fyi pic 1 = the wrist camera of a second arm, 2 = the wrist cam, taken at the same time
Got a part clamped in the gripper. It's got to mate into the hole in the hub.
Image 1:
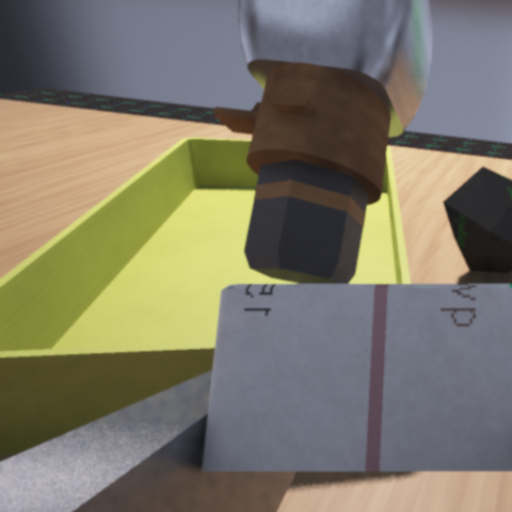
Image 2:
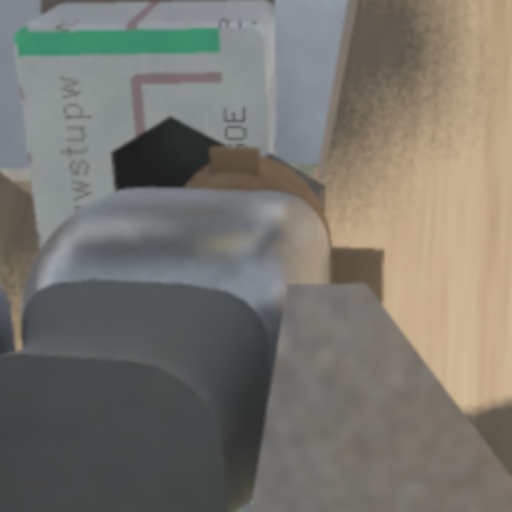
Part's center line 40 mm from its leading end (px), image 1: (343, 37)
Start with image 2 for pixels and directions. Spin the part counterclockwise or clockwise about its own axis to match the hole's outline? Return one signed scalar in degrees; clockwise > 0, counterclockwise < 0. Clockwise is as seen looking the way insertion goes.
-1
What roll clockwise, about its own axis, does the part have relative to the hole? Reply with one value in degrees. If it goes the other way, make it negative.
1
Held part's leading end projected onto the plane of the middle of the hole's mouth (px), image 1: (296, 322)
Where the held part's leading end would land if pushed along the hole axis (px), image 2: (277, 191)
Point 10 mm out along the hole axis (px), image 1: (391, 256)
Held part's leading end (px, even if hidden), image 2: (274, 208)
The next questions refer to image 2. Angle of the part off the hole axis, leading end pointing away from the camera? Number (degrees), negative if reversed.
1
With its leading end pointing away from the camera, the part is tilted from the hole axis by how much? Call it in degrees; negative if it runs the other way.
1
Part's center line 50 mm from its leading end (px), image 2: (163, 377)
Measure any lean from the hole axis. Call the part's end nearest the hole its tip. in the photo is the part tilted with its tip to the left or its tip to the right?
right
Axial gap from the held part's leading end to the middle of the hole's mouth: 6.8 mm
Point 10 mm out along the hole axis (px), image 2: (163, 210)
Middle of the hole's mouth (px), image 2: (175, 185)
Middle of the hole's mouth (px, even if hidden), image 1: (388, 321)
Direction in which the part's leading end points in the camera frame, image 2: [0.14, -0.29, 0.95]
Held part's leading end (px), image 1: (299, 278)
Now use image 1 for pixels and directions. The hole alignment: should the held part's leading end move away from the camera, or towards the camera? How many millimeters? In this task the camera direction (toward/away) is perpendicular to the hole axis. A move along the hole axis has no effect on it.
Towards, 5.4 mm
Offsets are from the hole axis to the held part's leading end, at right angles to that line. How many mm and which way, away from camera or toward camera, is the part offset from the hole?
5.4 mm away from the camera.
